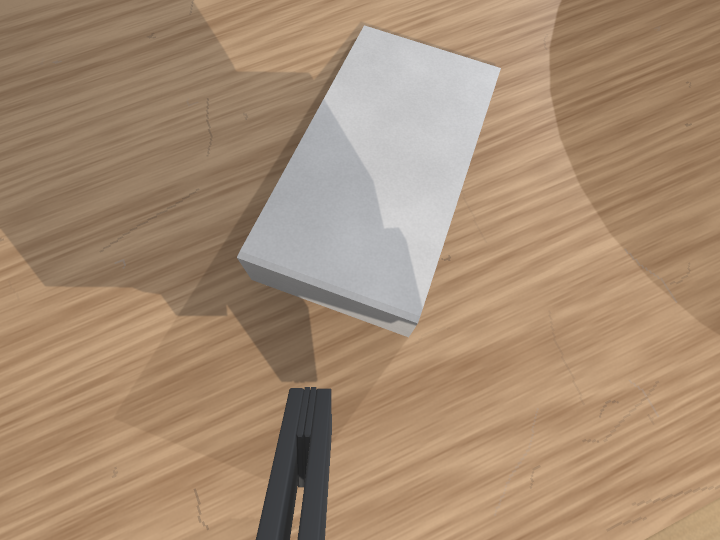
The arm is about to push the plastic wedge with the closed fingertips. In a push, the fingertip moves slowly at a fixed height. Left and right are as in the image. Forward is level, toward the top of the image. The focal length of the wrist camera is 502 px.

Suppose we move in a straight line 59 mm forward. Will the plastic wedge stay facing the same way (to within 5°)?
No

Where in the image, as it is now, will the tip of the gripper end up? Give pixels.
(315, 202)
